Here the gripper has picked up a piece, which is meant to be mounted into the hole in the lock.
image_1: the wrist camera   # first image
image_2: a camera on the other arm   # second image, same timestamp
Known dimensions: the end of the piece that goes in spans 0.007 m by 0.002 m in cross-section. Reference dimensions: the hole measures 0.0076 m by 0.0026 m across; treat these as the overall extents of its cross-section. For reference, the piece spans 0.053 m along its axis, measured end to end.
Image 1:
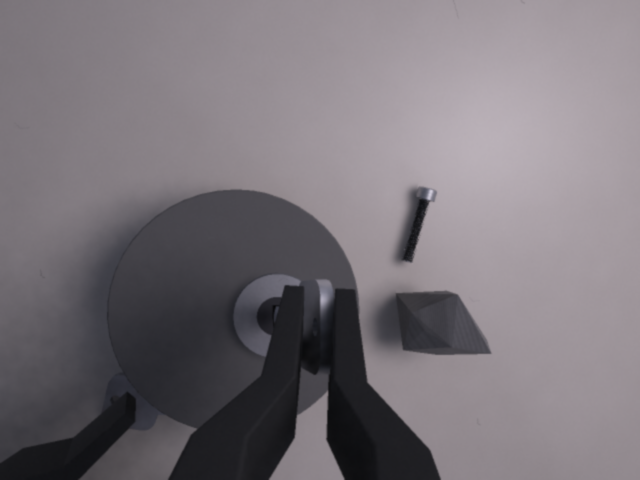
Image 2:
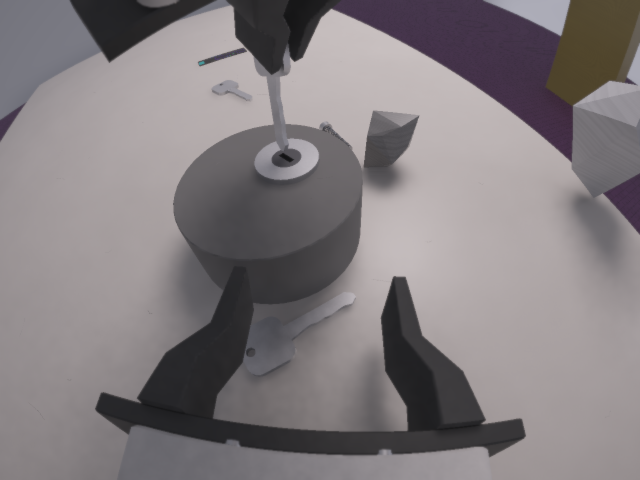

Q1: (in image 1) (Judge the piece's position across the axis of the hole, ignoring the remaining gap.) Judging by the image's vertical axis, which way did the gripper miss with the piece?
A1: Up
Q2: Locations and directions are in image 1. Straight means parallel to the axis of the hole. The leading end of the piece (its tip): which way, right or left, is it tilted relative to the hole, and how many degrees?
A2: Left, 10°
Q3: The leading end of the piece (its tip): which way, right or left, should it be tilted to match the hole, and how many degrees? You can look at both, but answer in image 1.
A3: Right, 10°
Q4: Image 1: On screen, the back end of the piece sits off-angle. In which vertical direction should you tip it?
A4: Down
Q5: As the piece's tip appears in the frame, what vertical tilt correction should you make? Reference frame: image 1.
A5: Tip tilted up
